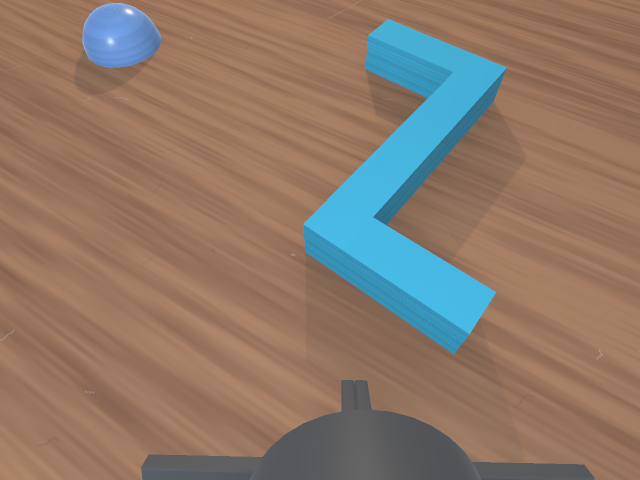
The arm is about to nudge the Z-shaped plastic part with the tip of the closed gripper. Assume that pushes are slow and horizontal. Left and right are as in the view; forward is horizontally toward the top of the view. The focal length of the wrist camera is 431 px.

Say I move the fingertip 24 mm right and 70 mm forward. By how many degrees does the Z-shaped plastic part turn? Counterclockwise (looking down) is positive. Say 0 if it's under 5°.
0

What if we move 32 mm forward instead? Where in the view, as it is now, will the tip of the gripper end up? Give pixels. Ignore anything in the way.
(350, 320)
